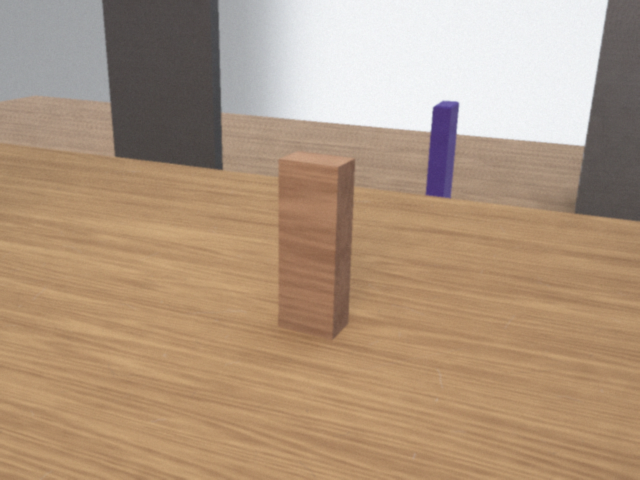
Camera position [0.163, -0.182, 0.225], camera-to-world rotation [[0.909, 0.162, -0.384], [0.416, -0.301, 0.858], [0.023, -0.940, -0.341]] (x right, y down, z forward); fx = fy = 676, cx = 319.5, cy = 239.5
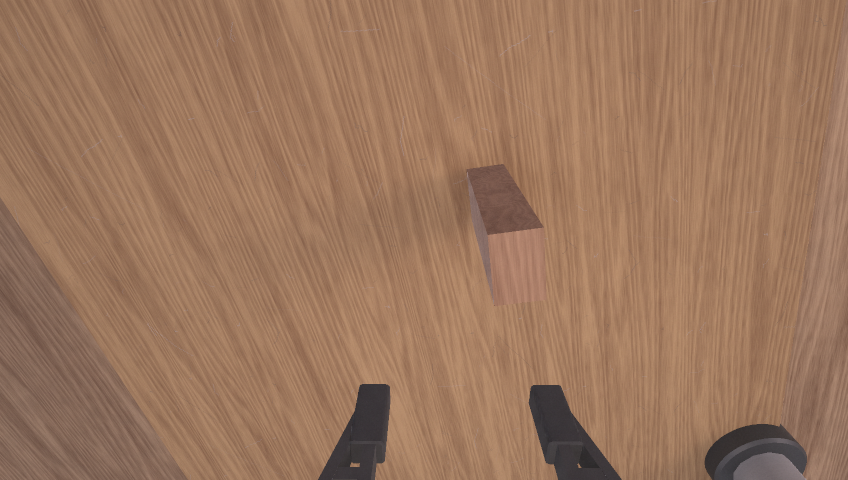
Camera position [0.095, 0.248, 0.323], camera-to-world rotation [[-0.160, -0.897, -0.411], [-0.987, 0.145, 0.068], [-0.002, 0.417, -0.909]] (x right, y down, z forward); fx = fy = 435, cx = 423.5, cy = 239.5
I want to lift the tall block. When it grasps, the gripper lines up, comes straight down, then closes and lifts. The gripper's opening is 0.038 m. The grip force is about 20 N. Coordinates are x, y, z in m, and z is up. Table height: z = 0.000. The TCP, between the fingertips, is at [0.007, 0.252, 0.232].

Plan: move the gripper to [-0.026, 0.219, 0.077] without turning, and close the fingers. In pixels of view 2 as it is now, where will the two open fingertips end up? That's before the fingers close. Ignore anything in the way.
[471, 243] and [532, 244]

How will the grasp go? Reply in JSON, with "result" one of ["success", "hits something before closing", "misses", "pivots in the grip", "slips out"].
{"result": "success"}

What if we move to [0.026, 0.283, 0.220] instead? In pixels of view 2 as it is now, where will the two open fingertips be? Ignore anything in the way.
[275, 326] and [408, 326]

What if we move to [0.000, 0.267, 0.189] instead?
[362, 326] and [464, 326]

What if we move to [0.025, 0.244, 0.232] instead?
[409, 336] and [558, 337]

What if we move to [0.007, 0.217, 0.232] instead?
[518, 376] and [659, 377]

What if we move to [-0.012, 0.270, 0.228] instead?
[345, 436] and [471, 437]

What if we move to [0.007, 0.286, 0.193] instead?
[307, 325] and [412, 325]

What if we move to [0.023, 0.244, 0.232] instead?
[410, 343] and [557, 344]

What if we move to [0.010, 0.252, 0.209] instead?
[393, 333] and [513, 334]
